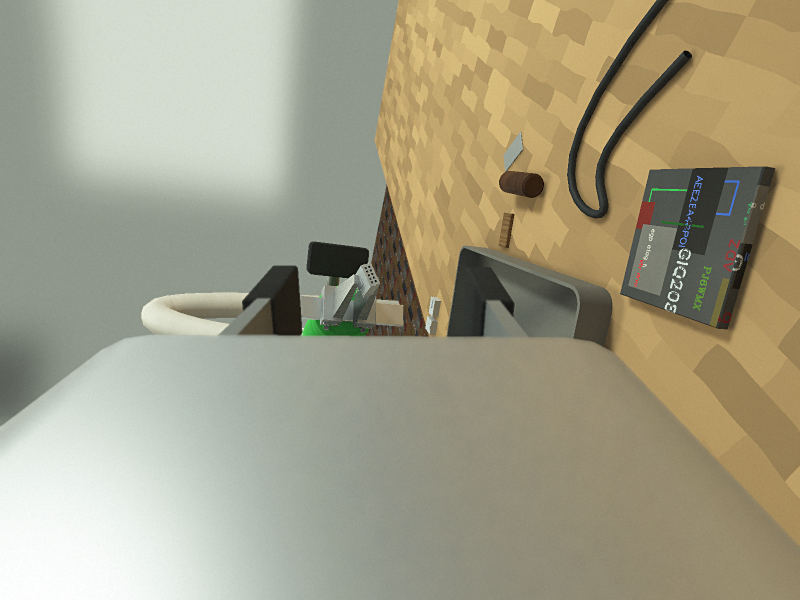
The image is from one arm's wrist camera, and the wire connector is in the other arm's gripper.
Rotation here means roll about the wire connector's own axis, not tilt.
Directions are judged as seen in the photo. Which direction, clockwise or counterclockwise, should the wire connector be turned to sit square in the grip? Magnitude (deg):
clockwise, 25 degrees

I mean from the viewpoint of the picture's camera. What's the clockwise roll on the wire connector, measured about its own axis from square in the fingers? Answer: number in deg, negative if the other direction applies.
-25
